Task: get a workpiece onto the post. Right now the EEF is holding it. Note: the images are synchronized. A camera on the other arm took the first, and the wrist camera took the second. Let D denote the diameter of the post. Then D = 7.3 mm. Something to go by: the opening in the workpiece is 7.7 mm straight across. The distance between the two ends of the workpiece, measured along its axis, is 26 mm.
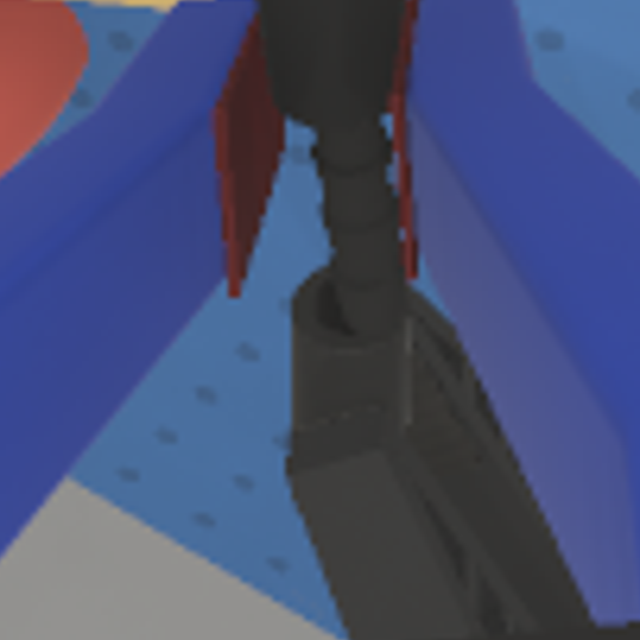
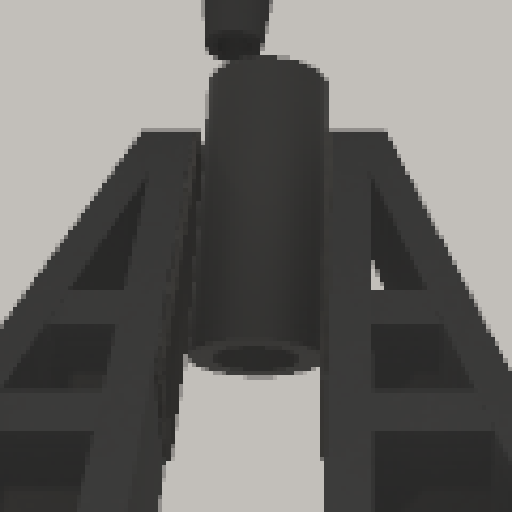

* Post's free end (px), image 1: (374, 311)
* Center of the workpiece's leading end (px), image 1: (351, 303)
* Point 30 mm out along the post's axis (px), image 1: (403, 515)
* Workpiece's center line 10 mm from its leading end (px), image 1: (350, 374)
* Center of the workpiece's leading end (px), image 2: (269, 82)
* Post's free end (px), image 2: (233, 46)
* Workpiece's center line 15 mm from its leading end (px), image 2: (261, 231)
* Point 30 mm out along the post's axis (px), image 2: (209, 348)
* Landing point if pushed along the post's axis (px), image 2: (270, 61)
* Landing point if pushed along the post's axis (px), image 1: (349, 285)
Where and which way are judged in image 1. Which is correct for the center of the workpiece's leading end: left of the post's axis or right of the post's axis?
Left
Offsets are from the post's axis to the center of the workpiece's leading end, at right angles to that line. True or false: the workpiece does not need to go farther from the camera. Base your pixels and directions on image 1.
True
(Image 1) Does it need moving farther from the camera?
No.
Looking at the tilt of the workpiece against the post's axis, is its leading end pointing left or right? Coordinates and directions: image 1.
Right
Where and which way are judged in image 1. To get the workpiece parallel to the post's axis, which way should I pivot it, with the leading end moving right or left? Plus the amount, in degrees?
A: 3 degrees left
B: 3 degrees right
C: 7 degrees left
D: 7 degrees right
C
